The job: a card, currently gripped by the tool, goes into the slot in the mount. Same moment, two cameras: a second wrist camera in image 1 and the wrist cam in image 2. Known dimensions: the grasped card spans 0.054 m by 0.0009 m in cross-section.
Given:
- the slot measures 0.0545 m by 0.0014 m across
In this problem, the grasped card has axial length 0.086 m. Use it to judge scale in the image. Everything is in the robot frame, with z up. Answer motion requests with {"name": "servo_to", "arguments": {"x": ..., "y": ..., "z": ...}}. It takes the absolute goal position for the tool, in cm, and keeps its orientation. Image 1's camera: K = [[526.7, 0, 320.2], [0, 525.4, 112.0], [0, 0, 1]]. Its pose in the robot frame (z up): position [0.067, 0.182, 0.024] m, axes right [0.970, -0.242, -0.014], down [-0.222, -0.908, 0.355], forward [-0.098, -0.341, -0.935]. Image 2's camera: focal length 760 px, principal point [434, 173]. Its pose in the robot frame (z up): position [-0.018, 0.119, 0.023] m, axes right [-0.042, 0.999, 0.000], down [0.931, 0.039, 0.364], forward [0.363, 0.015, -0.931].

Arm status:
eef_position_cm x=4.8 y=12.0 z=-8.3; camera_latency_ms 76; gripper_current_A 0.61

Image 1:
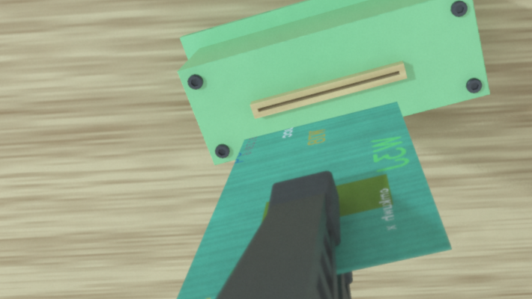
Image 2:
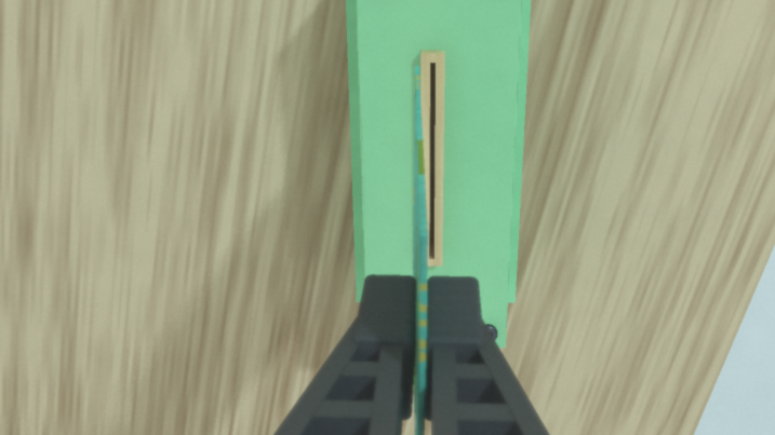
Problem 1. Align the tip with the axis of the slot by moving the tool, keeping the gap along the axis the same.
{"name": "servo_to", "arguments": {"x": 5.2, "y": 12.4, "z": -8.3}}
